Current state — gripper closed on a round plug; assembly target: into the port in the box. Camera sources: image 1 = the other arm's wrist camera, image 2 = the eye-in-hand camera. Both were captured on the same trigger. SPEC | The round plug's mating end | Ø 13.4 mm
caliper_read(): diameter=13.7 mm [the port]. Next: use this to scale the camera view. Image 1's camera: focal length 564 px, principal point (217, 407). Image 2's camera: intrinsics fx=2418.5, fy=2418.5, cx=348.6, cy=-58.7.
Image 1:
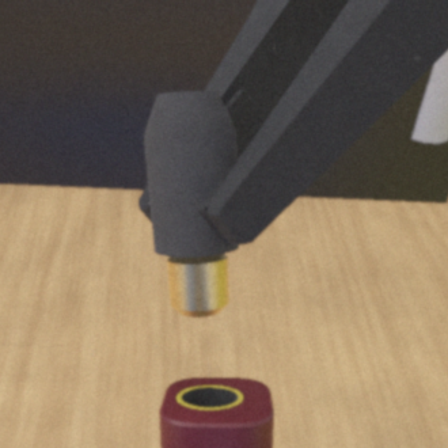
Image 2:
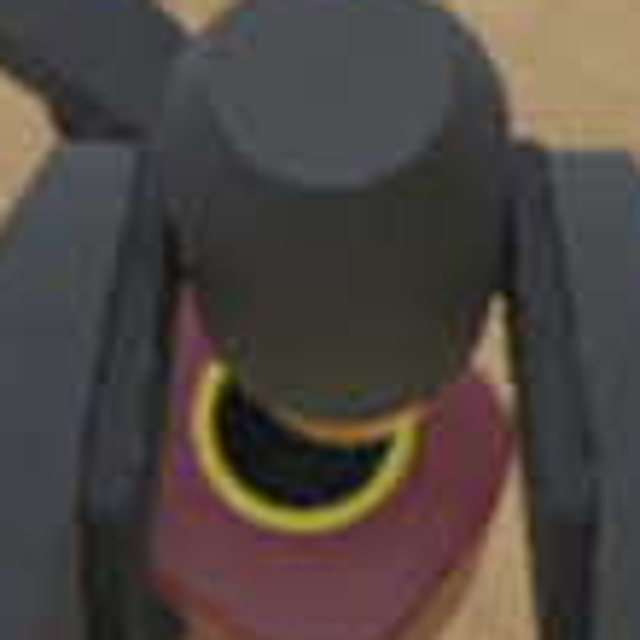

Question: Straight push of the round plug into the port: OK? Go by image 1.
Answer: No. Tilt the round plug's tail end 3° right and 3° to the far side, pivoting on its tip. Move the round plug 2 mm right and 2 mm to the near side. Then slide it straight in.
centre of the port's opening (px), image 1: (209, 397)
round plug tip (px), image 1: (200, 311)
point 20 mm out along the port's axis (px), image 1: (209, 314)
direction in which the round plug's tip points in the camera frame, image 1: [0.04, 0.90, 0.43]
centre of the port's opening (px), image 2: (303, 419)
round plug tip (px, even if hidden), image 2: (348, 348)
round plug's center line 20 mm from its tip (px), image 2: (341, 241)
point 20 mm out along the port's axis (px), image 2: (299, 353)
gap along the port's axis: 20 mm
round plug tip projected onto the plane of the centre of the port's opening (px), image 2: (347, 415)
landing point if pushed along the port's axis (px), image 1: (201, 393)
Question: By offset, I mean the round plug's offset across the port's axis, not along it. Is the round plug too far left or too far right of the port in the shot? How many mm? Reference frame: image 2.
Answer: Right, 3 mm
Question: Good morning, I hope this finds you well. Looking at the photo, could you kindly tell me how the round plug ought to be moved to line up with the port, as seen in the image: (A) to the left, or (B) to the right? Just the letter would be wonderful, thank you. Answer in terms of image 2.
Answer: A
